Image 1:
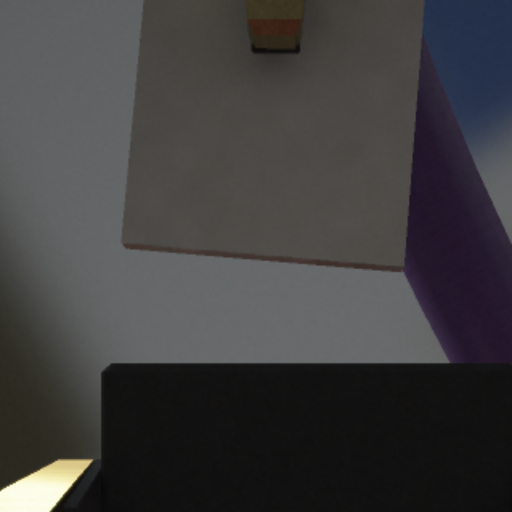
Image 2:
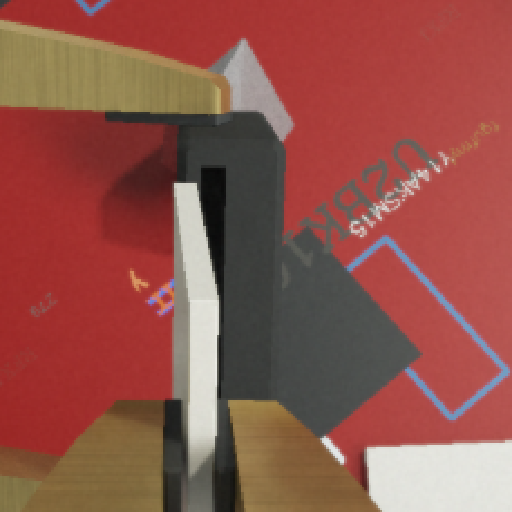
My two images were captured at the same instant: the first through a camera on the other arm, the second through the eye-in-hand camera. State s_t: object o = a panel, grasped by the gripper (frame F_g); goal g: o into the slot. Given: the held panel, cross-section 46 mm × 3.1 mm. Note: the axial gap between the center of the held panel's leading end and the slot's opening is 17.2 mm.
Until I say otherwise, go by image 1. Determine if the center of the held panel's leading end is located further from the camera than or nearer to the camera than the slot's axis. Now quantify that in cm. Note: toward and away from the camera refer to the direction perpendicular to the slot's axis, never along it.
0.46 cm nearer
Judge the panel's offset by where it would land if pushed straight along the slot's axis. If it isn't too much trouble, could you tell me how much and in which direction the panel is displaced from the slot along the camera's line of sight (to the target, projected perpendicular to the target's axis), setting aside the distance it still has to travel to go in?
4.6 mm toward the camera
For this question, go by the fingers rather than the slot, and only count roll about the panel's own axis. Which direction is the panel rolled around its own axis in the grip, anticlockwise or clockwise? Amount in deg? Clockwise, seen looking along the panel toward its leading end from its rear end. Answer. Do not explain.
0 degrees
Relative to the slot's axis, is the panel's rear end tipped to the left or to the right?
right
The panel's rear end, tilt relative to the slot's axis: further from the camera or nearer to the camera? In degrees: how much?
2 degrees further
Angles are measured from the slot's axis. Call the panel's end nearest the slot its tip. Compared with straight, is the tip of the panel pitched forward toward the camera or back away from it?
The tip is pitched forward toward the camera.
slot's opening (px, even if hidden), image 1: [270, 365]
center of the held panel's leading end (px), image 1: [263, 258]
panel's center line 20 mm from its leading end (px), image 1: [273, 139]
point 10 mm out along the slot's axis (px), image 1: [270, 307]
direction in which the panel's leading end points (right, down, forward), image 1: [-0.08, 1.00, -0.05]
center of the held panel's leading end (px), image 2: [183, 332]
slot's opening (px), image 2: [211, 308]
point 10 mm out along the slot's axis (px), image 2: [213, 325]
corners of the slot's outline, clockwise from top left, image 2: [200, 166], [226, 166], [220, 438], [197, 438]
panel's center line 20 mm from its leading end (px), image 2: [189, 387]
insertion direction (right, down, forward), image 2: [-0.01, -0.35, 0.94]
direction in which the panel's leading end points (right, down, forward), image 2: [-0.05, -0.43, 0.90]
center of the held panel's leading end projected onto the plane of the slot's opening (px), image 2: [183, 302]
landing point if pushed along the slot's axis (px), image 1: [263, 362]
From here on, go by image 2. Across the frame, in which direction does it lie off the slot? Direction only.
left
